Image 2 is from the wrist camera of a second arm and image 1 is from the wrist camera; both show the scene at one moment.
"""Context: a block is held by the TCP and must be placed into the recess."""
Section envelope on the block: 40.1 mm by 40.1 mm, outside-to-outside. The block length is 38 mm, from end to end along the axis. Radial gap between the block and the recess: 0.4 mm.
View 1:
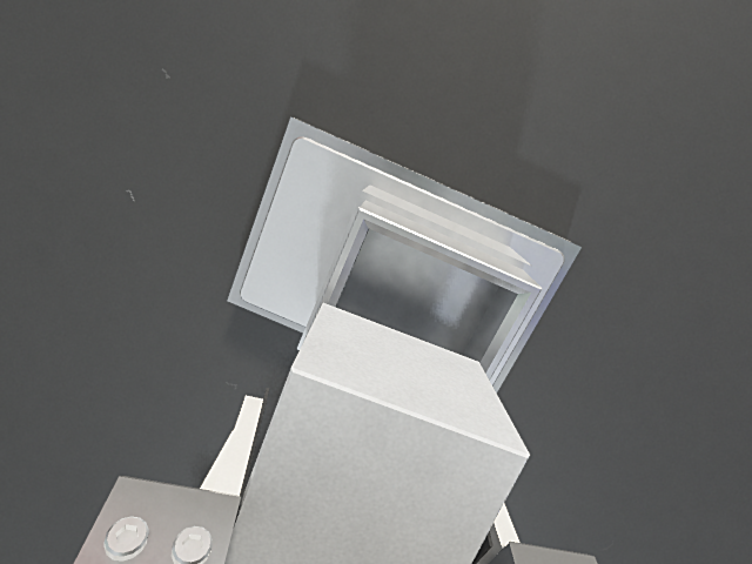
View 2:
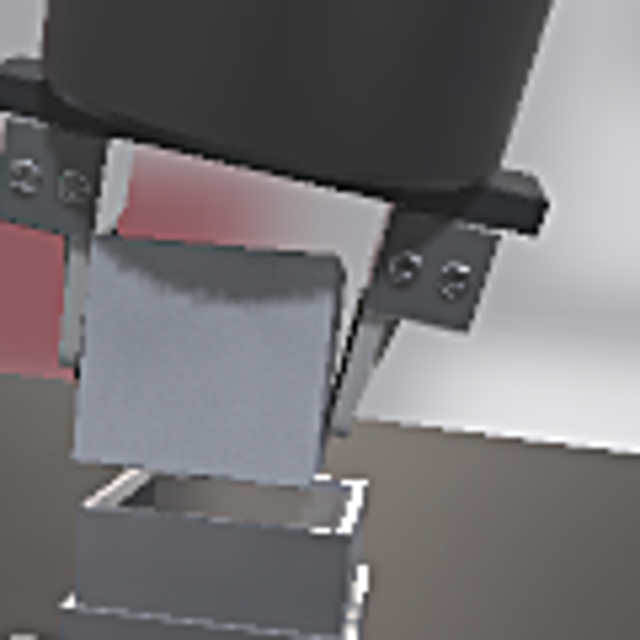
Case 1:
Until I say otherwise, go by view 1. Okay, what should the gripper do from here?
Tilt the block's tail end 3° left and 3° to the far side, pivoting on its leading end. Move the block 8.5 mm right and 15.6 mm to the near side. Then slide it straight in.
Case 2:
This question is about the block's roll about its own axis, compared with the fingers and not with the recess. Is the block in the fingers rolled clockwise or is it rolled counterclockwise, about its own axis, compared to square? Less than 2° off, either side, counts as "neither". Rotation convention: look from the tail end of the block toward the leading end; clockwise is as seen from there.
clockwise
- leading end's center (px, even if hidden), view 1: (371, 403)
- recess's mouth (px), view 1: (409, 334)
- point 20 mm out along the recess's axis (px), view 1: (410, 370)
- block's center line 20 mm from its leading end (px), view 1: (369, 451)
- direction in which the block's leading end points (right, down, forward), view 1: [0.01, -0.22, 0.98]
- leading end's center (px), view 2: (207, 463)
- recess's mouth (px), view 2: (234, 492)
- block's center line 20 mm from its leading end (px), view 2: (219, 353)
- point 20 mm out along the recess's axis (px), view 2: (241, 391)
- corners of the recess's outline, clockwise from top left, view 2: (106, 502), (156, 464), (346, 483), (330, 526)
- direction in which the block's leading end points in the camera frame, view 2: [-0.10, 0.99, 0.14]
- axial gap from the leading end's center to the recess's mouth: 8.6 mm
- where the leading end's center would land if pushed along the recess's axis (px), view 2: (204, 509)
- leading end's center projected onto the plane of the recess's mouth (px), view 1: (373, 385)
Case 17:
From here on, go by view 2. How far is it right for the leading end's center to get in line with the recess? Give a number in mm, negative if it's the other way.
+5.3
